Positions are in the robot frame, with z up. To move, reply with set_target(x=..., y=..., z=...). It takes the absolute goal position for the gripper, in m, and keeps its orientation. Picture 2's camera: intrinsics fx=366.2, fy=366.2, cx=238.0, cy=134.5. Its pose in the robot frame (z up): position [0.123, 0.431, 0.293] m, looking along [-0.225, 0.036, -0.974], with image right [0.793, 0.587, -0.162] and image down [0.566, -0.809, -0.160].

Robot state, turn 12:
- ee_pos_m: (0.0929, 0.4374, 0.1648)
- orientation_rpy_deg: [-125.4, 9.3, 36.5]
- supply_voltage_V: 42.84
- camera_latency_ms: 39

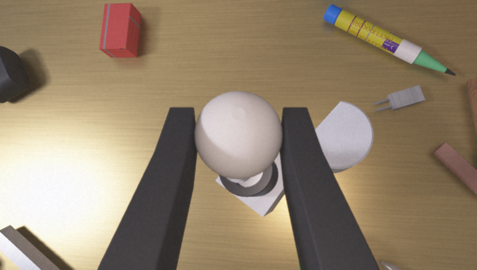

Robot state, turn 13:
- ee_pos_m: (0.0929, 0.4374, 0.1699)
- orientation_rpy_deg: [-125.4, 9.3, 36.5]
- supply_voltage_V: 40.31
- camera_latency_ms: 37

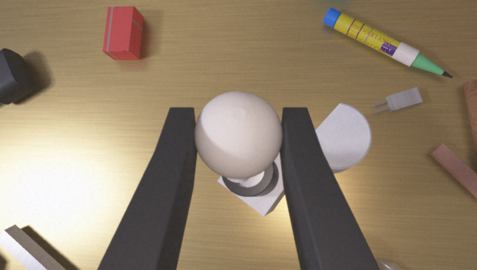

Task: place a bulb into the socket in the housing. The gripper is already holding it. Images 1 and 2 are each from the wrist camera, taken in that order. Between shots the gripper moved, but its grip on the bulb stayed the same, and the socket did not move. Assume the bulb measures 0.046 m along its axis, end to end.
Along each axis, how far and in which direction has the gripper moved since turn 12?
(0.0000, 0.0000, 0.0051)
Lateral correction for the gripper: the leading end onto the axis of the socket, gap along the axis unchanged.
set_target(x=0.0949, y=0.4386, z=0.1699)
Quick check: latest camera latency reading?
37 ms
